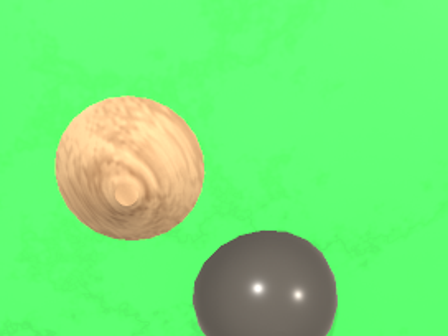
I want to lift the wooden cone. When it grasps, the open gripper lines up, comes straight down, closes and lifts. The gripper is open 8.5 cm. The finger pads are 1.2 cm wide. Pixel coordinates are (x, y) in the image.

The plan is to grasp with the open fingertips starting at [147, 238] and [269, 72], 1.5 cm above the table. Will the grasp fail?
Yes.
